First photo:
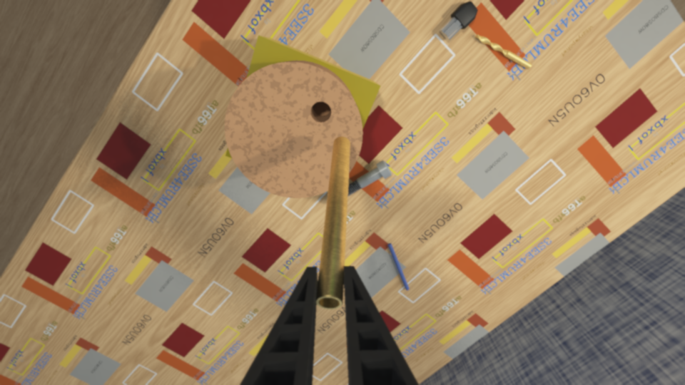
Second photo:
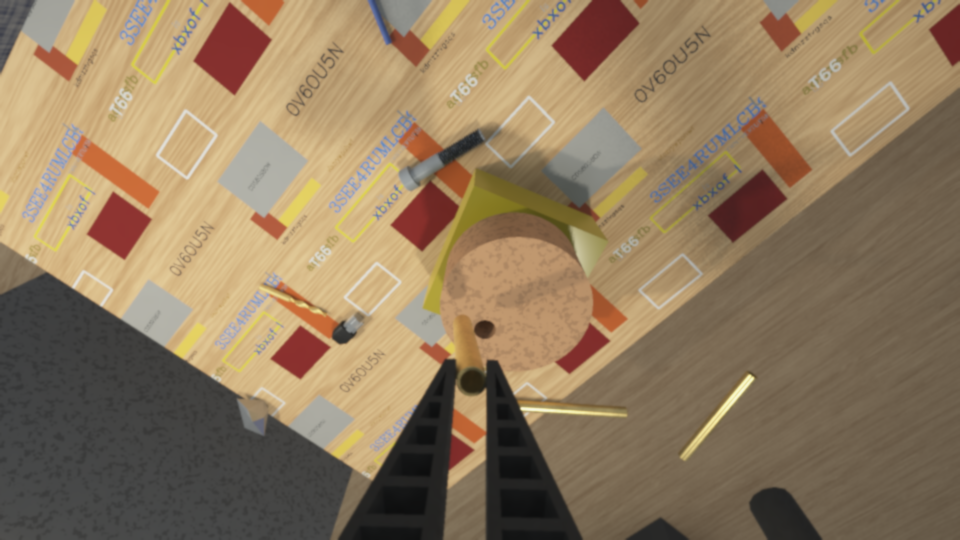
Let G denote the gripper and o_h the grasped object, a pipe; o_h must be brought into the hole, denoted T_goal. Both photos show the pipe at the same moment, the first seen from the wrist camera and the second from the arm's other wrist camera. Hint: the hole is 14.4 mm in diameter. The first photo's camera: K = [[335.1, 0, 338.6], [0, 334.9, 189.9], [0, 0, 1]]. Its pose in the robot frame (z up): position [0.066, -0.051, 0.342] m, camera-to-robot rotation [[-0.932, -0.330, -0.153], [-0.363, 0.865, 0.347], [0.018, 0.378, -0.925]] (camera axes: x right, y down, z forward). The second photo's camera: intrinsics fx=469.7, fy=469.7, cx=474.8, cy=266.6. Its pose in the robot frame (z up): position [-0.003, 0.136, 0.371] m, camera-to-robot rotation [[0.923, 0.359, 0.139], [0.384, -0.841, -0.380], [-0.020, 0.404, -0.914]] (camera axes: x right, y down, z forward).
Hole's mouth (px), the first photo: (320, 112)
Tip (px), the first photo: (341, 143)
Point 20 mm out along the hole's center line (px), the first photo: (319, 117)
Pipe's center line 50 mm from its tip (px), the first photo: (337, 196)
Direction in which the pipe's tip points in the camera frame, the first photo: [0.05, -0.67, 0.74]
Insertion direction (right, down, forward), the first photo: [-0.02, -0.38, 0.93]
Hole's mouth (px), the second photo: (484, 329)
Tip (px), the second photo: (462, 323)
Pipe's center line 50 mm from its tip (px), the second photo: (465, 342)
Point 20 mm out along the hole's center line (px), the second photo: (484, 346)
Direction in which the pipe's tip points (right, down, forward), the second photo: [-0.06, -0.06, 1.00]
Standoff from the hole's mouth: 21.8 mm
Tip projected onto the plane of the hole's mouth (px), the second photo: (463, 306)
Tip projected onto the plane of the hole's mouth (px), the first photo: (341, 136)
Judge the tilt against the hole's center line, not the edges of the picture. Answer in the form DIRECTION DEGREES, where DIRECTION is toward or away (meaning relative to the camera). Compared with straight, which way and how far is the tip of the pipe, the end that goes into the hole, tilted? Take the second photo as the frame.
away 20.4
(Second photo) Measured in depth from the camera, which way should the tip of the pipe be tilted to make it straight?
Toward the camera
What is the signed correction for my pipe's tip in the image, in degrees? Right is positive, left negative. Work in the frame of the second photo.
3.6°
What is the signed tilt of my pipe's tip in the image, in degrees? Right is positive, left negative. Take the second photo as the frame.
-3.6°
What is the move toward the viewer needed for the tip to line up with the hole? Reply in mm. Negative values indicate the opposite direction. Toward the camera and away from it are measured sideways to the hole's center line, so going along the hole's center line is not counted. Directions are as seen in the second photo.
-16.8
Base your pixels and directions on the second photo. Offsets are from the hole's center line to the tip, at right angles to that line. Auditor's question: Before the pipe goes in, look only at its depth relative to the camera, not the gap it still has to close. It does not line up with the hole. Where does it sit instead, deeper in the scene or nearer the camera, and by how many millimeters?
Nearer the camera, 16.8 mm
